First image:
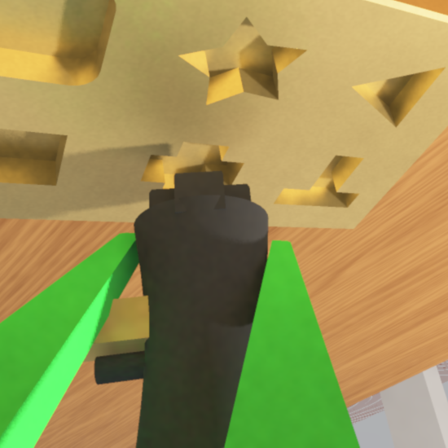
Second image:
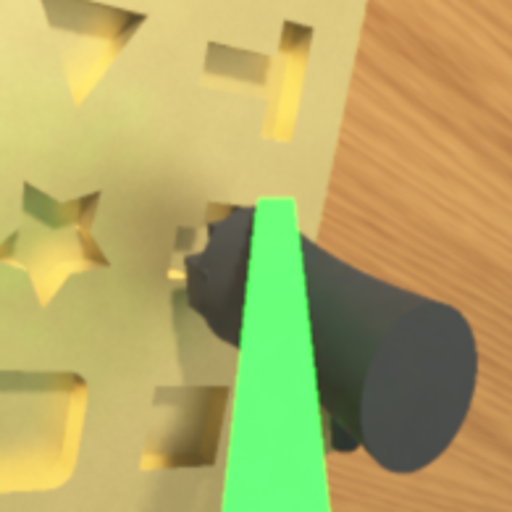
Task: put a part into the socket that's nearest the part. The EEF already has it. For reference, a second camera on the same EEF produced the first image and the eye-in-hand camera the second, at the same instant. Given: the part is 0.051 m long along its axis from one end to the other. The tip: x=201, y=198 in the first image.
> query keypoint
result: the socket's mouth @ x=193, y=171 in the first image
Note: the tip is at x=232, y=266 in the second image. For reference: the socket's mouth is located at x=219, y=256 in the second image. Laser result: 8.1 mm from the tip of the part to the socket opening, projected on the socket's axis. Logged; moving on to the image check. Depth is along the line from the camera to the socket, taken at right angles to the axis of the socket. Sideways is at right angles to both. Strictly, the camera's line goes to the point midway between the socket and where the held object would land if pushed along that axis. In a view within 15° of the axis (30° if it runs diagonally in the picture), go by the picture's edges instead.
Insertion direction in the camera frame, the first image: [-0.26, -0.85, 0.46]
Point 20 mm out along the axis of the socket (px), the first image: x=206, y=256

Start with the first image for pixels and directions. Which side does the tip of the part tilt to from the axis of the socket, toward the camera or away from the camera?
Away

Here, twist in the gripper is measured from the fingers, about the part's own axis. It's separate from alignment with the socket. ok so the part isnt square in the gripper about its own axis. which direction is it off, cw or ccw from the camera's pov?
cw

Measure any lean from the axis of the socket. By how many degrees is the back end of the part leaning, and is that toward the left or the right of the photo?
4.4°, toward the left.

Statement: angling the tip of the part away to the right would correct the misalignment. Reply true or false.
false
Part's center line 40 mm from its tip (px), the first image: x=213, y=396
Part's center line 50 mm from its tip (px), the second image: x=418, y=388

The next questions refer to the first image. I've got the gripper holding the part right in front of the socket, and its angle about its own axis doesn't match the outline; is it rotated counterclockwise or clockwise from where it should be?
It's rotated 19.7° counterclockwise from where it should be.
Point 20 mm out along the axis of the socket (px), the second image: x=281, y=284

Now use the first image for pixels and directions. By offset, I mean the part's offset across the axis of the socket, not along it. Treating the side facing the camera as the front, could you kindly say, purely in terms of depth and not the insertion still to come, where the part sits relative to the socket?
In front of it

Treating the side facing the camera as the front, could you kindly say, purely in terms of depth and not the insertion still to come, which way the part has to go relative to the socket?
Toward the back
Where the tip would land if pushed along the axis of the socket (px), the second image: x=208, y=255
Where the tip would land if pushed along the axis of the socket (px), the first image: x=196, y=165

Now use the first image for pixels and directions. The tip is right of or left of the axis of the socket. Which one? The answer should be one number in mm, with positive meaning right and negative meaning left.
+0.8

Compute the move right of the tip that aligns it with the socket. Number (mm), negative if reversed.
-0.8
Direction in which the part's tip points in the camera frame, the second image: [-0.53, -0.32, 0.78]

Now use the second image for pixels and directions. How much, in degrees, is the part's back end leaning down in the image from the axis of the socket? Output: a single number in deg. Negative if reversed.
+4.8

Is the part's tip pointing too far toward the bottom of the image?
No
